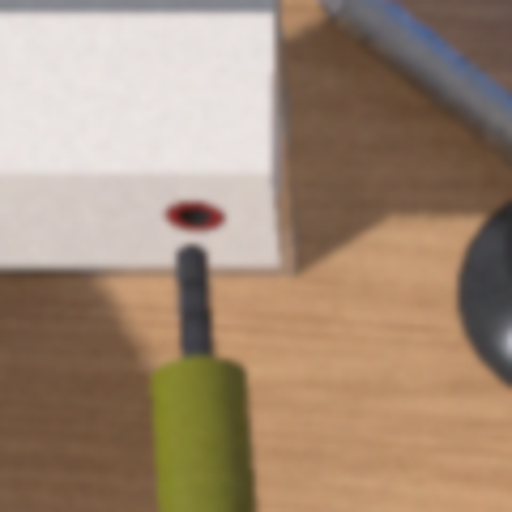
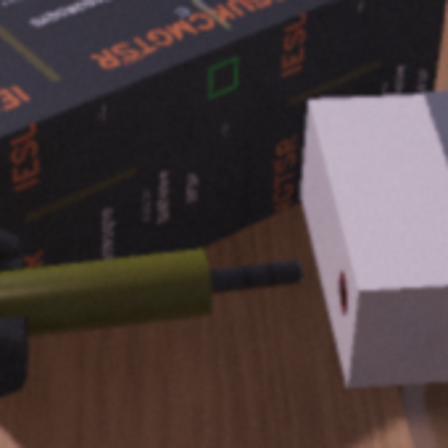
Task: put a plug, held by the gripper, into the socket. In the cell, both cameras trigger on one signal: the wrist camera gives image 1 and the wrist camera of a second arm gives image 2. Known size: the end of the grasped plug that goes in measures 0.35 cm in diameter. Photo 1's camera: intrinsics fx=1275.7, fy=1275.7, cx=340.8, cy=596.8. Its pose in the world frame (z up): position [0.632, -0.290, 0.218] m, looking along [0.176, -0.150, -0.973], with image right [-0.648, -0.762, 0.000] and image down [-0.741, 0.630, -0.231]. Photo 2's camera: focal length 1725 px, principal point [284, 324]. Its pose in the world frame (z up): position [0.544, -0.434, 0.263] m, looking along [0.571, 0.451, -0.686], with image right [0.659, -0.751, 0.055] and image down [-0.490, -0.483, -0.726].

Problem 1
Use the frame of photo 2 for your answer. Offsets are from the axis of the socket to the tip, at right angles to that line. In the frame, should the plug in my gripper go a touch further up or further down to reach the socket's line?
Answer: down

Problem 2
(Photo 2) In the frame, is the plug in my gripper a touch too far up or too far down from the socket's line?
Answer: up

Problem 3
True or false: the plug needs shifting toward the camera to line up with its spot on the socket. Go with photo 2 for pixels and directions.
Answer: False

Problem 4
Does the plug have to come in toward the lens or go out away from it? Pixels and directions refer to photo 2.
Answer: out

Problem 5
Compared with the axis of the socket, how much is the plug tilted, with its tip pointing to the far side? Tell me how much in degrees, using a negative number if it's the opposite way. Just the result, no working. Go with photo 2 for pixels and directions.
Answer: 3.7

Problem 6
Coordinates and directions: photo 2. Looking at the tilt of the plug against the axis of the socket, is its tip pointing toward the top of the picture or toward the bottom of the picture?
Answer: Up

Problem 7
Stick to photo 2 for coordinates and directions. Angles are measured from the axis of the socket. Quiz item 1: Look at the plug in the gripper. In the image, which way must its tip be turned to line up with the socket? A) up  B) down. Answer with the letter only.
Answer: B
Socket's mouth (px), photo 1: [194, 216]
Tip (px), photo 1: [190, 249]
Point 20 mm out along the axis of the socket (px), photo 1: [189, 390]
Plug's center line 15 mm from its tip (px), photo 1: [200, 385]
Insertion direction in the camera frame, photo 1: [0.00, -0.97, 0.23]
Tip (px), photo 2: [301, 271]
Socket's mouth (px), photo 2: [343, 293]
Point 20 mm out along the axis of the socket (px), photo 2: [207, 301]
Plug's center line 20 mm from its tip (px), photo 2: [164, 287]
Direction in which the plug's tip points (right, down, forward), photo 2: [0.97, -0.12, 0.21]
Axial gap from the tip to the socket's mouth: 7 mm
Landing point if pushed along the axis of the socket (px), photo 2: [346, 268]
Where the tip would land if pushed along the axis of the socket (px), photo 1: [192, 191]
